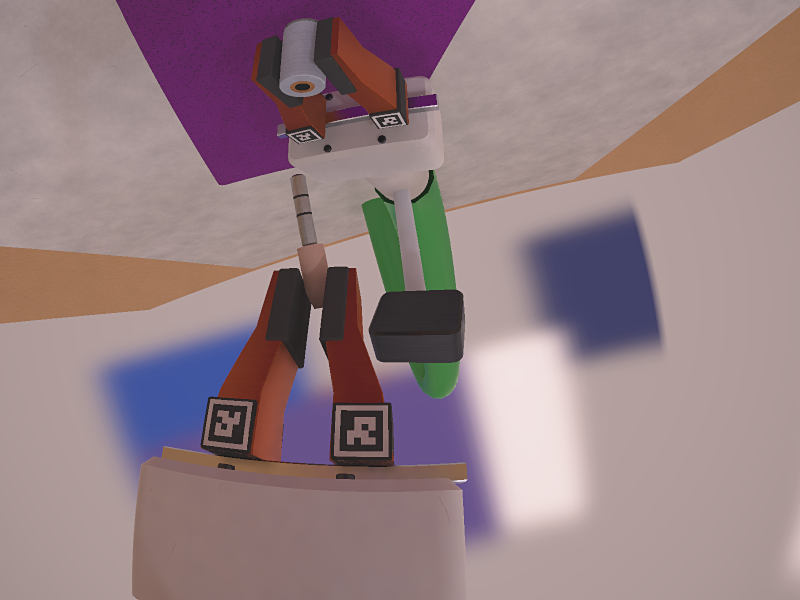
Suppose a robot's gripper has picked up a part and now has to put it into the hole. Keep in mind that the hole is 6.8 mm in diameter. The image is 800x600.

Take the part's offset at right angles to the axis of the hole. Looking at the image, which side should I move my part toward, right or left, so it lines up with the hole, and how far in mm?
Right, 2 mm
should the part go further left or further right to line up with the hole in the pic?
further right
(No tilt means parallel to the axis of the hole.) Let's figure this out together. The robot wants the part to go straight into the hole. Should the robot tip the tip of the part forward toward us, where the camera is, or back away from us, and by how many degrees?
Forward toward us, 2 degrees.
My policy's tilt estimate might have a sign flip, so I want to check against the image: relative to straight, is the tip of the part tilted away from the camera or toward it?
The tip is tilted away from the camera.
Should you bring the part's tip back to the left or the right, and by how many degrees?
The right, 8°
